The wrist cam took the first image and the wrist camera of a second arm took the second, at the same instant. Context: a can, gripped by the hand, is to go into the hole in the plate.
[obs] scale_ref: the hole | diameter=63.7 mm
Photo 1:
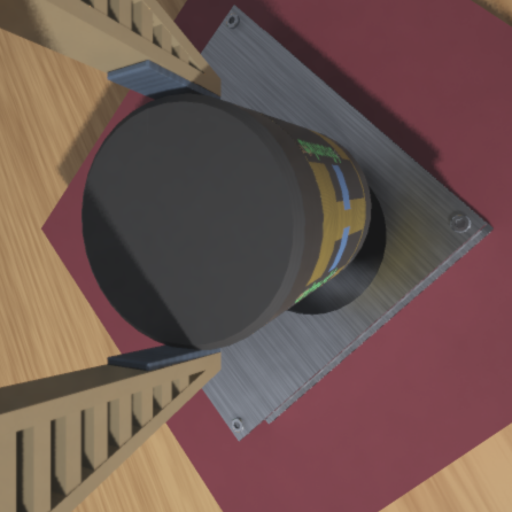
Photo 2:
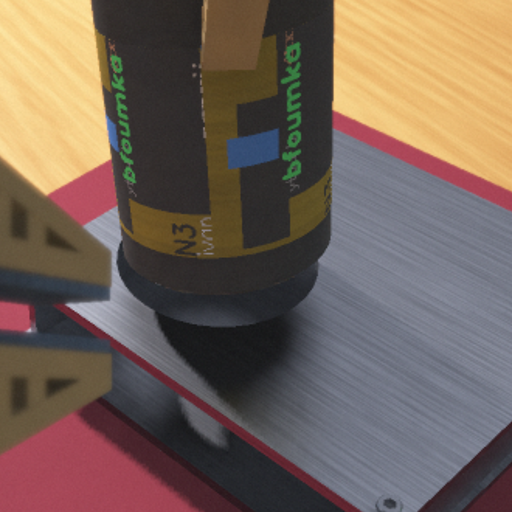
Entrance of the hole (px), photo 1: (307, 237)
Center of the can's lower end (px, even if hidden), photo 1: (290, 210)
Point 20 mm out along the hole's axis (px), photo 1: (286, 235)
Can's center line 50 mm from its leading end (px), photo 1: (239, 217)
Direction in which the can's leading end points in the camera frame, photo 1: [0.46, -0.14, 0.88]
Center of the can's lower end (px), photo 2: (225, 242)
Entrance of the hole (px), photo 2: (216, 258)
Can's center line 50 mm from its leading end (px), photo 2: (215, 80)
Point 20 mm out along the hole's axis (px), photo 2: (221, 206)
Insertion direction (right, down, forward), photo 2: [0.03, 0.68, 0.73]
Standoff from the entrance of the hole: 14.4 mm
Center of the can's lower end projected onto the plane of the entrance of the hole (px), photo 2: (222, 279)
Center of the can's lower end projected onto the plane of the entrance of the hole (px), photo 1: (305, 213)

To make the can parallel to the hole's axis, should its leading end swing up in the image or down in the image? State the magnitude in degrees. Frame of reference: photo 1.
Down, 7°

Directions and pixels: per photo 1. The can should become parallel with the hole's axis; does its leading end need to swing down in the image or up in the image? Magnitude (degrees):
Down, 7°

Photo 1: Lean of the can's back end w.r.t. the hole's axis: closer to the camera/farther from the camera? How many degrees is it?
Closer, 8°

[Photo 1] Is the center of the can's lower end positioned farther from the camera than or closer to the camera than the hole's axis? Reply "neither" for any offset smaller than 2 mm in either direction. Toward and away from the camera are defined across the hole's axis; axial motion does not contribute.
Farther

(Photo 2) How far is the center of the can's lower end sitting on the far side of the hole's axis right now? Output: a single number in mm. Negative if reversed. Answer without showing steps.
-10.1

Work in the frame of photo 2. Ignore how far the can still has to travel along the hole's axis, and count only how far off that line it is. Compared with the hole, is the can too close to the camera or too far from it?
Too close

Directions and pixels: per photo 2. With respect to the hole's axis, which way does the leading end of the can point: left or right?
Right

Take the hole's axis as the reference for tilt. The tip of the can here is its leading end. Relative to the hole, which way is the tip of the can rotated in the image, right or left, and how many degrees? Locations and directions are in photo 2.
Right, 8 degrees
